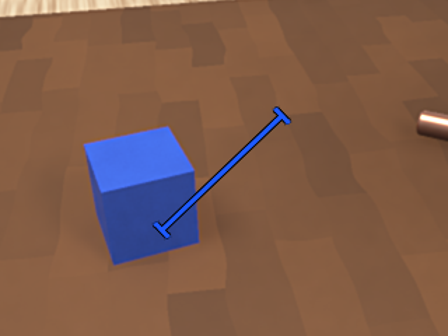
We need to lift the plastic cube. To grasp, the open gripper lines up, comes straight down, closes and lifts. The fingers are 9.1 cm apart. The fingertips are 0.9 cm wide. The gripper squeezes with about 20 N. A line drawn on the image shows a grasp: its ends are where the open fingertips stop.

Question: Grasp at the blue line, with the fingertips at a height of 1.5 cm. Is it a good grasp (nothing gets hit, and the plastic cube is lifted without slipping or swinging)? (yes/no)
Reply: no
